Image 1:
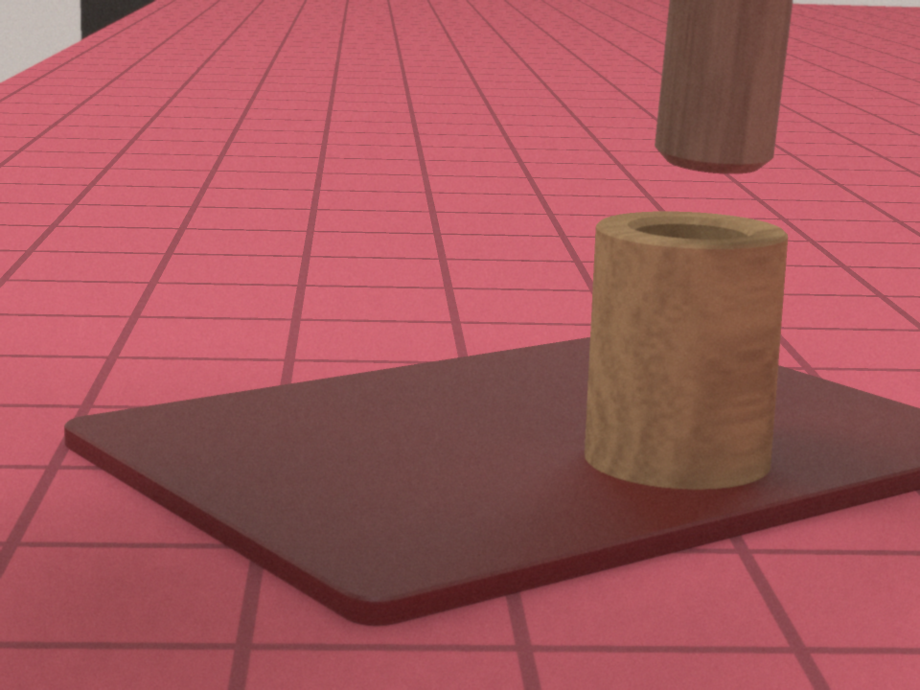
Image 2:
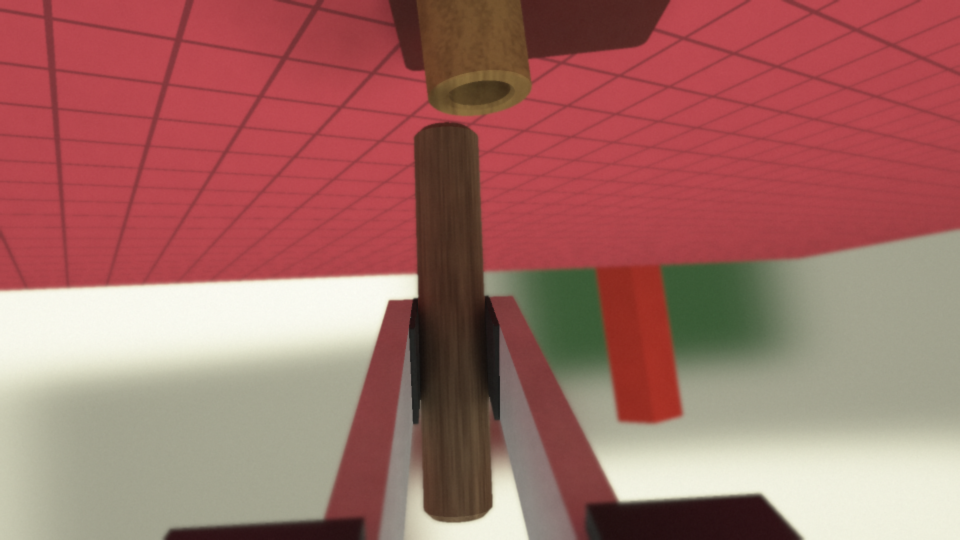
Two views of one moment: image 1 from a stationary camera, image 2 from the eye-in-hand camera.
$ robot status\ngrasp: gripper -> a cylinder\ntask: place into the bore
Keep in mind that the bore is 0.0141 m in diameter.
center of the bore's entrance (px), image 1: (691, 227)
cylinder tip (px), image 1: (712, 163)
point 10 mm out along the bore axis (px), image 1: (696, 146)
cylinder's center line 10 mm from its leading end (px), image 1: (722, 78)
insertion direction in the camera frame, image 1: [-0.03, 0.97, 0.24]
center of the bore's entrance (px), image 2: (480, 96)
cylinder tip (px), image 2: (445, 131)
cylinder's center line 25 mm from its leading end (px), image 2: (449, 246)
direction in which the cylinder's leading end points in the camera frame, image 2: [-0.04, -0.99, 0.13]
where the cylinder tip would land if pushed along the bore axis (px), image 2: (440, 89)
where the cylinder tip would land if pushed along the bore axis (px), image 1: (707, 243)
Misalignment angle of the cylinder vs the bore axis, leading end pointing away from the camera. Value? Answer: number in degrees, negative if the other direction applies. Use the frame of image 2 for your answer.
1
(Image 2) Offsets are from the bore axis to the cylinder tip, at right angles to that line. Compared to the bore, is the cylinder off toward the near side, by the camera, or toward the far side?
Toward the near side, 5.9 mm.
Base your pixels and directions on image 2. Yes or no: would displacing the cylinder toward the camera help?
No
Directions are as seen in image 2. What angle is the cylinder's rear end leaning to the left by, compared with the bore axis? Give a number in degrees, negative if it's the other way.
5
